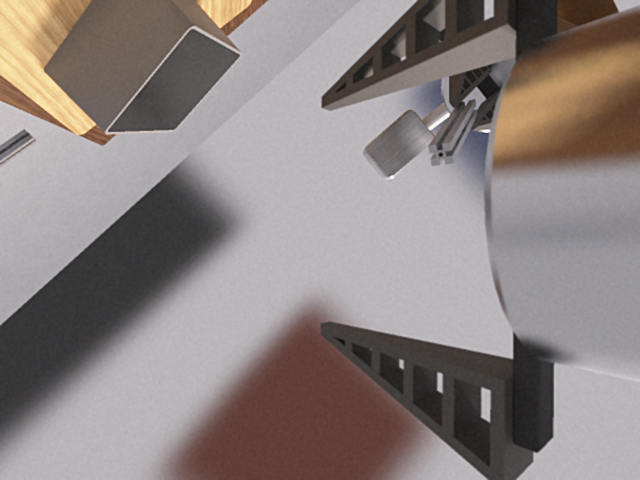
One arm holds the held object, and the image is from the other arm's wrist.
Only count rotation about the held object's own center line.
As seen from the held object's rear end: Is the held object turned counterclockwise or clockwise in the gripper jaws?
counterclockwise
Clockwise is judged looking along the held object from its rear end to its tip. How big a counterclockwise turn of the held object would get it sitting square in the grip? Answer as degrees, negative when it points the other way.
-30
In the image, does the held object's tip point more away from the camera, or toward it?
toward
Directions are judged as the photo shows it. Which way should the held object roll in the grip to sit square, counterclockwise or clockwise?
counterclockwise
